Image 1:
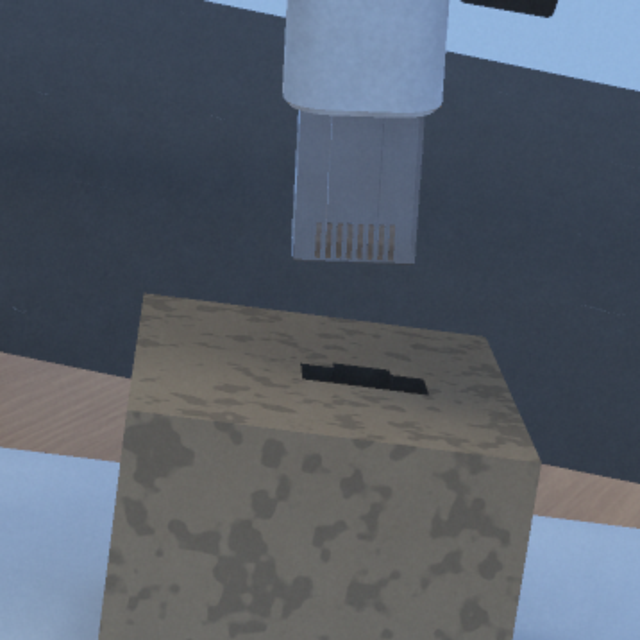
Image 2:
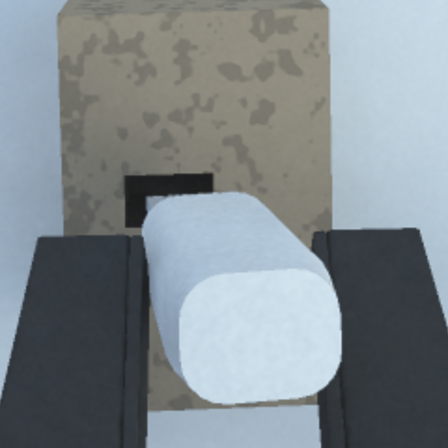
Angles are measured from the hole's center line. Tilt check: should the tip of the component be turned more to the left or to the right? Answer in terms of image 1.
left
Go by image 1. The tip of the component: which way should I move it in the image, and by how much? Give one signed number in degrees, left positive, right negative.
4°
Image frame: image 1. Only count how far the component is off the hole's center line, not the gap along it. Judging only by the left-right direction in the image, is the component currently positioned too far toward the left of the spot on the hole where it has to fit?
Yes
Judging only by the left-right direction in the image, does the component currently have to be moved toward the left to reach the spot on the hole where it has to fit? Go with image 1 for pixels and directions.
No
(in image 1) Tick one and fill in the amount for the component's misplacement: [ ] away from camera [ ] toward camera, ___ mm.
Toward camera, 1.6 mm
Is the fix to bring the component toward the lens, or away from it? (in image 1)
Away from the lens, 1.6 mm.
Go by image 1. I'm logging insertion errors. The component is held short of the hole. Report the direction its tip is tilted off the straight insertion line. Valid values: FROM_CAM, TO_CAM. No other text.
FROM_CAM
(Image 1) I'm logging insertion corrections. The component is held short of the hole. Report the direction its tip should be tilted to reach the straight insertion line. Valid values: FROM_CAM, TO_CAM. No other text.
TO_CAM
